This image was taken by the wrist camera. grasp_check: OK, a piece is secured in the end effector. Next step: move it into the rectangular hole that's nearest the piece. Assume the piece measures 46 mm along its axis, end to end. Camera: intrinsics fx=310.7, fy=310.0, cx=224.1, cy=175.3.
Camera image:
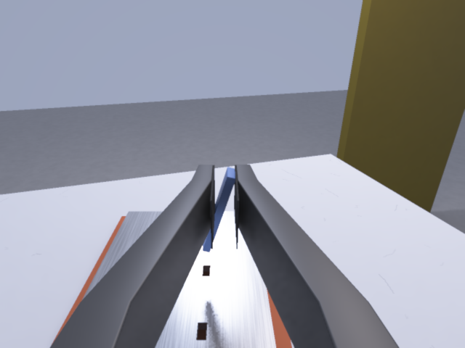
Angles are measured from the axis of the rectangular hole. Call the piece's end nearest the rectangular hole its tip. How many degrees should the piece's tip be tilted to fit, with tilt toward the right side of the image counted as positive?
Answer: 15°
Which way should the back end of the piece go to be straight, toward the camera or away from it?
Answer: Away from the camera, by 7°.
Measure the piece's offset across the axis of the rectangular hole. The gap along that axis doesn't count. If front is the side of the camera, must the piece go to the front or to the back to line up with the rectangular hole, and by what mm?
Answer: To the back, 2 mm.
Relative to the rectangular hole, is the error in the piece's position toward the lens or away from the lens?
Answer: Toward the lens
